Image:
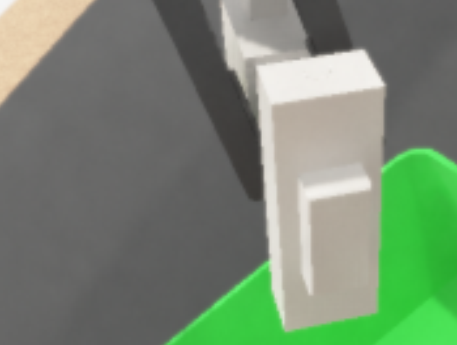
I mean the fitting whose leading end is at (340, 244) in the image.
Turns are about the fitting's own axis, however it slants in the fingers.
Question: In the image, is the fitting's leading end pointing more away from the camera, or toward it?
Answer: Toward
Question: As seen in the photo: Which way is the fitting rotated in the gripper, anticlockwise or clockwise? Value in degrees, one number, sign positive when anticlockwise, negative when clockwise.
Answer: -16
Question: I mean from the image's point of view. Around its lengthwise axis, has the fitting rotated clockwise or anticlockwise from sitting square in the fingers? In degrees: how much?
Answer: Clockwise, 16°
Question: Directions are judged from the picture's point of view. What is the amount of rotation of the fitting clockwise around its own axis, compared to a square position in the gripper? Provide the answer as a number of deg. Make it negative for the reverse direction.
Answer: 16
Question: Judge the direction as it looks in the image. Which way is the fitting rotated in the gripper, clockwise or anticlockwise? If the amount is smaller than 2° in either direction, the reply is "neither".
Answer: Clockwise
